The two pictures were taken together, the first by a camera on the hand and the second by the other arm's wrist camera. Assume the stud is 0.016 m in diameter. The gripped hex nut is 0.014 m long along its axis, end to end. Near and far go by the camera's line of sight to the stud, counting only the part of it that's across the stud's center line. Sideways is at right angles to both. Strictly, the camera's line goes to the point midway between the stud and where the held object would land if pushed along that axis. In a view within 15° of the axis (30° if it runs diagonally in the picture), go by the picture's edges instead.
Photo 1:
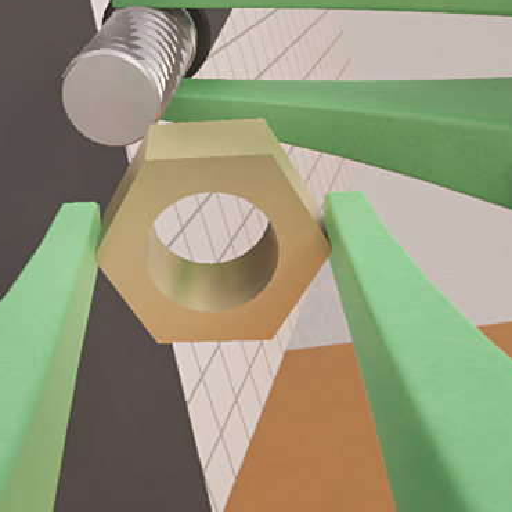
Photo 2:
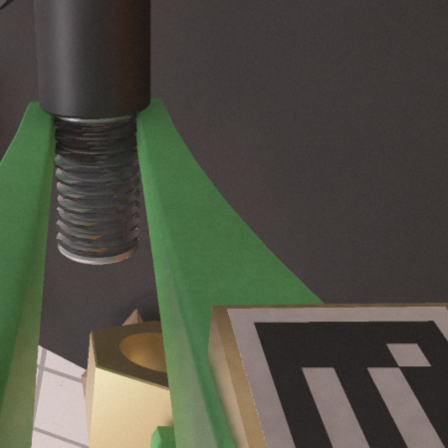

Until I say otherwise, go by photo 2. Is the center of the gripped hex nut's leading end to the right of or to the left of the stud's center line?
Right
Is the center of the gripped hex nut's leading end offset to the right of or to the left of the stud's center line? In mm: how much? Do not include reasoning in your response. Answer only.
Right, 12.3 mm
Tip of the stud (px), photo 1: (109, 101)
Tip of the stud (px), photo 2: (98, 246)
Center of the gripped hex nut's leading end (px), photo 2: (168, 351)
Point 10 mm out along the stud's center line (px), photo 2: (99, 292)
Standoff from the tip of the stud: 11.8 mm
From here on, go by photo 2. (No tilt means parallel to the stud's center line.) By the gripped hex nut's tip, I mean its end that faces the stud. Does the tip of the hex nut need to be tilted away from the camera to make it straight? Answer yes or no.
no
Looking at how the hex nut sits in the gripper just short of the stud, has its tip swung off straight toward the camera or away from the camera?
Its tip has swung 13° away from the camera.
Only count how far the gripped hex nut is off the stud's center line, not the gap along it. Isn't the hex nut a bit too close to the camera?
Yes
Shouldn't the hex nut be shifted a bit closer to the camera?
No
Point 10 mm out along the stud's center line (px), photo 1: (88, 130)
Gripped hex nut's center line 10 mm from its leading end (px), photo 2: (163, 408)
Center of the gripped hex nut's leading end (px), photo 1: (209, 210)
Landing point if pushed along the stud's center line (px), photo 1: (225, 169)
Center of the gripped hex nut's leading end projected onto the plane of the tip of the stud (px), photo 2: (169, 290)
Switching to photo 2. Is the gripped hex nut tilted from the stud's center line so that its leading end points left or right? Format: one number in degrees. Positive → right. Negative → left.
5
